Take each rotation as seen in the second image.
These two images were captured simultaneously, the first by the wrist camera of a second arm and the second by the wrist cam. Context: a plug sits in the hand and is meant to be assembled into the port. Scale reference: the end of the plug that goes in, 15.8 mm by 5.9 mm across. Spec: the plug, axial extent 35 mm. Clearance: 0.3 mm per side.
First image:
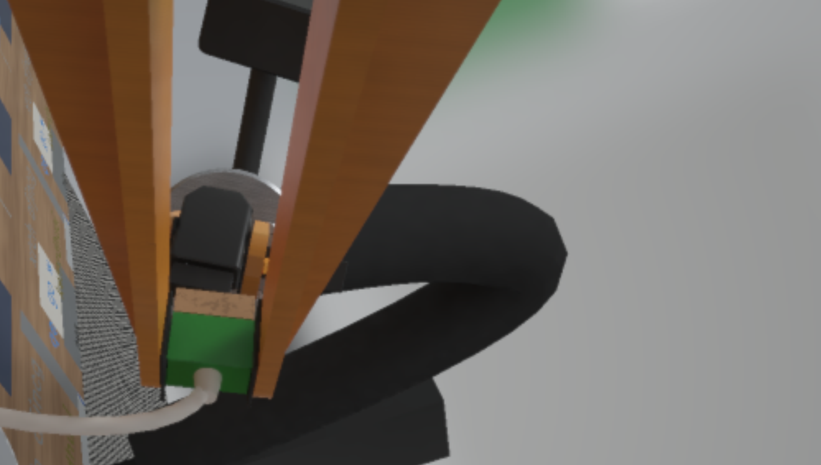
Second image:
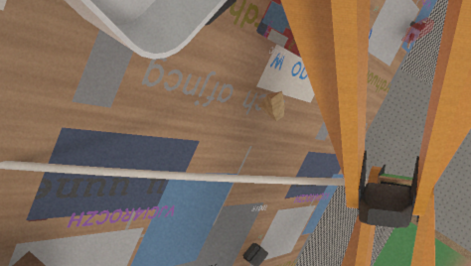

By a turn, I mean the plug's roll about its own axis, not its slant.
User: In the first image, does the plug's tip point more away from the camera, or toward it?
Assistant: toward
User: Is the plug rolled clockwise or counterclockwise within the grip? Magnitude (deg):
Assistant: 0.0 degrees
